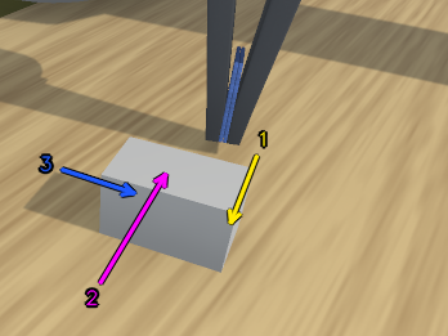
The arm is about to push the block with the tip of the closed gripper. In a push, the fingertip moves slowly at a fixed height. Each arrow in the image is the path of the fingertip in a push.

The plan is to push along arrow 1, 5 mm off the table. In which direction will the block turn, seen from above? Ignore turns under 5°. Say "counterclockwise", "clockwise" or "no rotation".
clockwise
